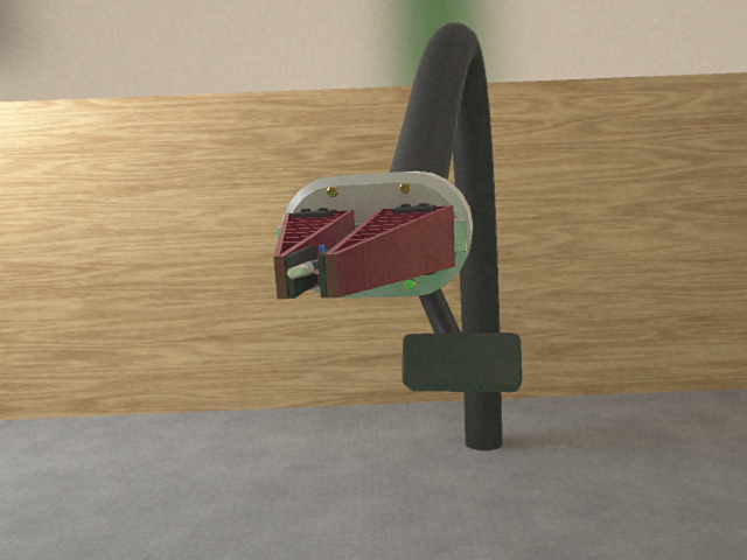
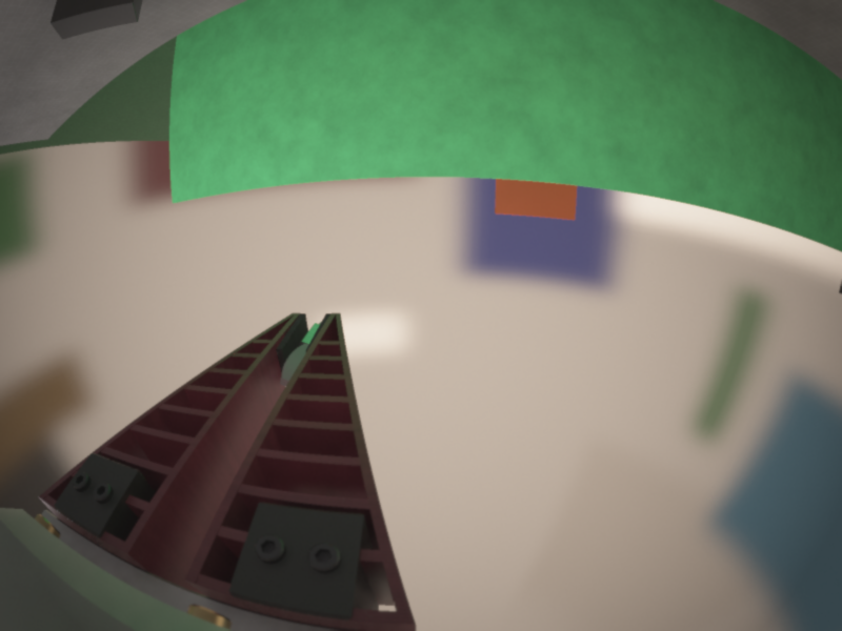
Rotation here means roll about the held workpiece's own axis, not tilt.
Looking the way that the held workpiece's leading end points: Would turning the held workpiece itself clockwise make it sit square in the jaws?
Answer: No

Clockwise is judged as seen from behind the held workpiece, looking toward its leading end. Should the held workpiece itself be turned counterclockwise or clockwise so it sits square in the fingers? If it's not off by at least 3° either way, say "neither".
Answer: Counterclockwise
